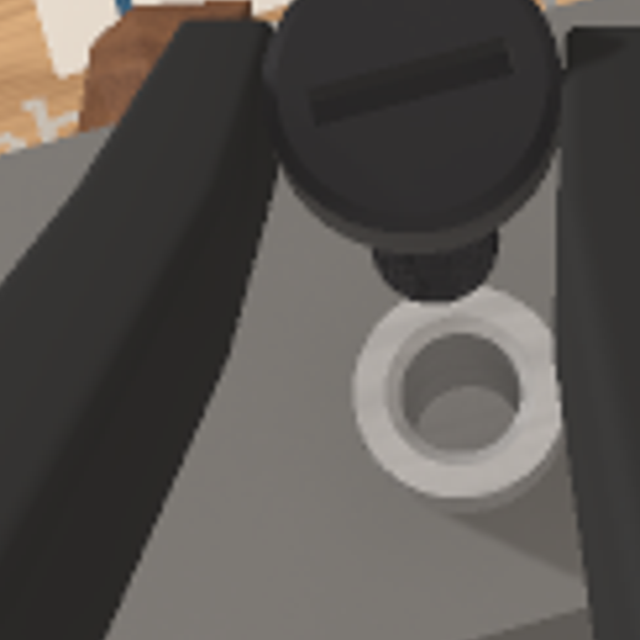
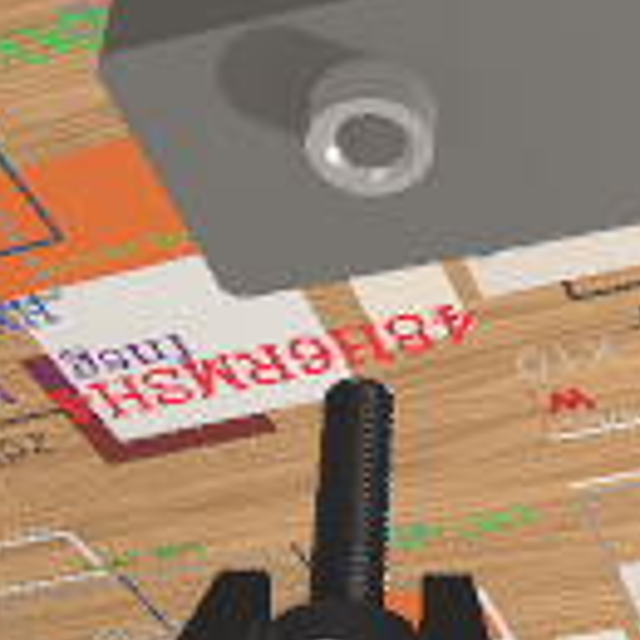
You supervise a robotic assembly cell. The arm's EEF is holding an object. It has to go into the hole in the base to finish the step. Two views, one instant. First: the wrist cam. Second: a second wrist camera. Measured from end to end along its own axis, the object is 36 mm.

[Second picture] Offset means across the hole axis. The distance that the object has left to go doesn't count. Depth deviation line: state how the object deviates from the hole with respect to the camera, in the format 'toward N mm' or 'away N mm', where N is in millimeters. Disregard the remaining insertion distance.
away 1.9 mm
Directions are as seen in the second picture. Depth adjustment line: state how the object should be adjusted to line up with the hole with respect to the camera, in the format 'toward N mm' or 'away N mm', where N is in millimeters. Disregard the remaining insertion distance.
toward 1.9 mm
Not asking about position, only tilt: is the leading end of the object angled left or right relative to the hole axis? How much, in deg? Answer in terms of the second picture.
0°
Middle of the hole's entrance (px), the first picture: (460, 390)
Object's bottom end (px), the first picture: (436, 243)
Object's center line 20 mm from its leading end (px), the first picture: (423, 160)
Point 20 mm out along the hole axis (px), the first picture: (450, 332)
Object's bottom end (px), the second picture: (359, 398)
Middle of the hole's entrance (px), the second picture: (369, 148)
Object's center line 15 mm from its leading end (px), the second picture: (352, 511)
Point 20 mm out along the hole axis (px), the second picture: (362, 271)
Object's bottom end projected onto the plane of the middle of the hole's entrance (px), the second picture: (372, 159)
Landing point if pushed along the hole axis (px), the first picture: (457, 363)
